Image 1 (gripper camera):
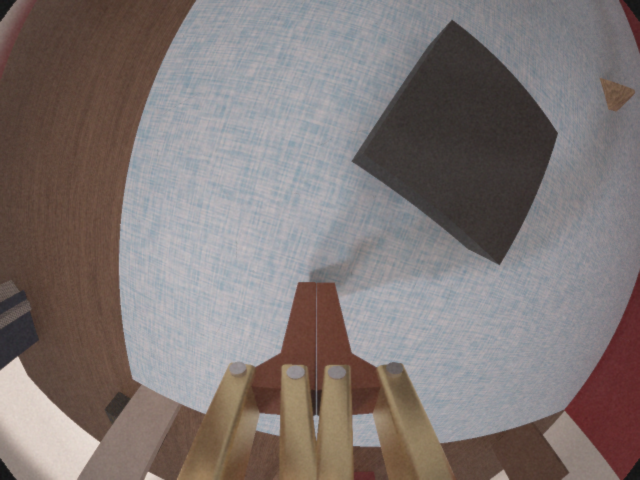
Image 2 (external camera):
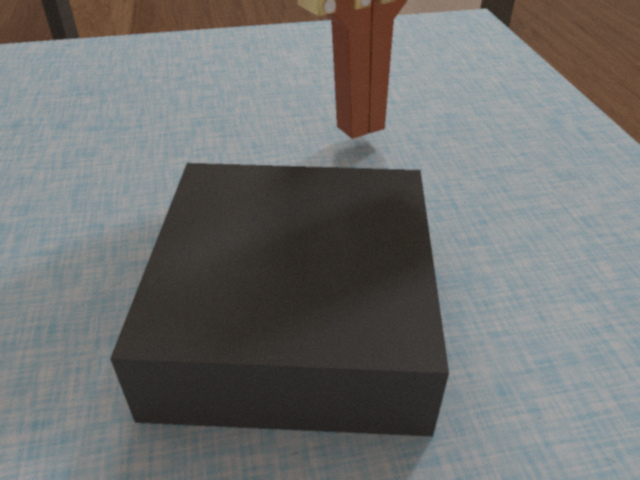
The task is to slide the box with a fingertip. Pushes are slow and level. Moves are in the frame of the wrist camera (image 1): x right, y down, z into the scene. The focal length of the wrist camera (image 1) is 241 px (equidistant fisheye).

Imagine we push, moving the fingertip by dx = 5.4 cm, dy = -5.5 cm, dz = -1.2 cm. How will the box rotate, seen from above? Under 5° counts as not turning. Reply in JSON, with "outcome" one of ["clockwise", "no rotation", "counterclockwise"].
{"outcome": "no rotation"}

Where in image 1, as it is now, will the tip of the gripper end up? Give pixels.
(434, 175)

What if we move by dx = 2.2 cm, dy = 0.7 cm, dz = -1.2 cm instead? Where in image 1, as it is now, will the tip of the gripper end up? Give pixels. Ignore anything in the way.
(366, 316)

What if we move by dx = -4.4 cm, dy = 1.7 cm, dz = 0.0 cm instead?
(229, 324)
